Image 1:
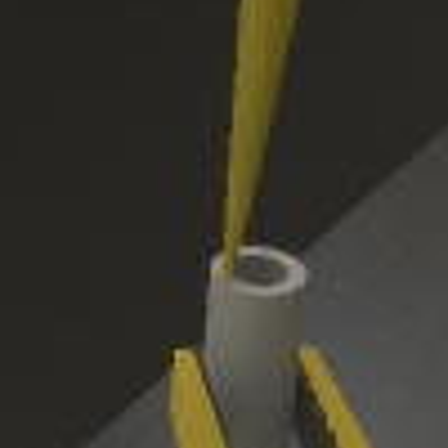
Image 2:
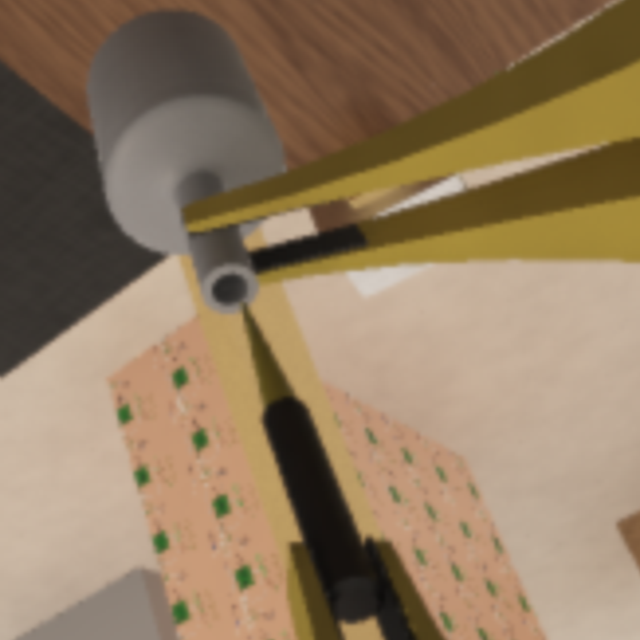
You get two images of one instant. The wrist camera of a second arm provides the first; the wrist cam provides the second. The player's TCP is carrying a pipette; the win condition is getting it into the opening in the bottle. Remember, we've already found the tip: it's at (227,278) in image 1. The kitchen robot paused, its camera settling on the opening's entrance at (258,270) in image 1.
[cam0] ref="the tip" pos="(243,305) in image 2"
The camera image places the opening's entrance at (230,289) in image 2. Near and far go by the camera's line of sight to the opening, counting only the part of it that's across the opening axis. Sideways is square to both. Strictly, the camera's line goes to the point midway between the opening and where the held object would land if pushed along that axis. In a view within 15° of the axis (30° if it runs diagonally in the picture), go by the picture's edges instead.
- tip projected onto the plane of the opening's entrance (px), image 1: (227,279)
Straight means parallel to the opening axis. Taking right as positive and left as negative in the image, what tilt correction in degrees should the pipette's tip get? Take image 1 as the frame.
4°
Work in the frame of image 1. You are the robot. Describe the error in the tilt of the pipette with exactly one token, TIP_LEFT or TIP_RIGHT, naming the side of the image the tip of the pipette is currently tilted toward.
TIP_LEFT
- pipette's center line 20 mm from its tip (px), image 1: (253,107)
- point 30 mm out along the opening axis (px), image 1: (279,7)
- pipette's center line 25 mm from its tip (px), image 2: (270,377)
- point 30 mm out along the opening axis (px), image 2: (261,387)
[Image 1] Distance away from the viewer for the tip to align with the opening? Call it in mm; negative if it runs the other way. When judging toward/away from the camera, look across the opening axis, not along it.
2.5
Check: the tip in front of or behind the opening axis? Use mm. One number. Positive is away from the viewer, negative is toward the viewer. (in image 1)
-2.5
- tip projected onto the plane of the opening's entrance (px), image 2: (243,304)
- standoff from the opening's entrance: 0.2 mm
